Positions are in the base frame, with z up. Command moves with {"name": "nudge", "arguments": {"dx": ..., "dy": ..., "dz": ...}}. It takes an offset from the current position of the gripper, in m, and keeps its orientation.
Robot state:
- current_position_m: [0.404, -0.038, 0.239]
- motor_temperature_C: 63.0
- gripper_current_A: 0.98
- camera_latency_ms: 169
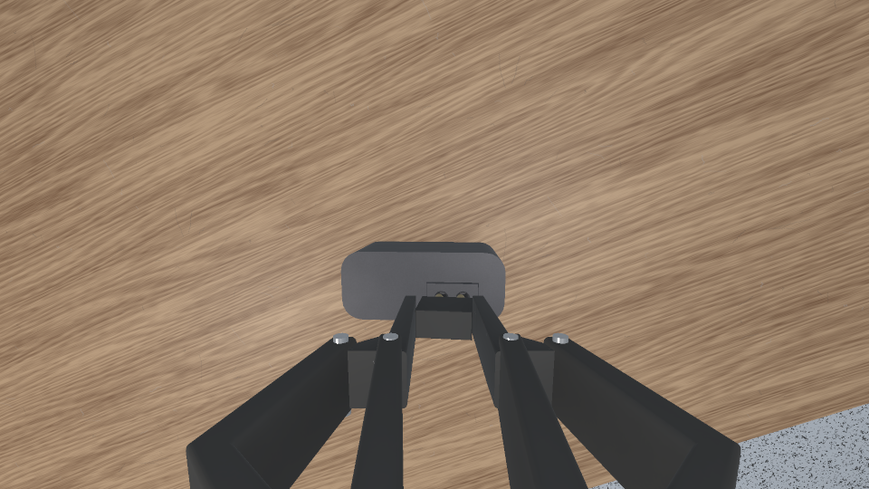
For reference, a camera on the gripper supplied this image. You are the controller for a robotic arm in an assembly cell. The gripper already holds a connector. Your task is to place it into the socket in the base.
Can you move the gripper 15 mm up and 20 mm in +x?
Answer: {"name": "nudge", "arguments": {"dx": 0.020, "dy": 0.000, "dz": 0.015}}
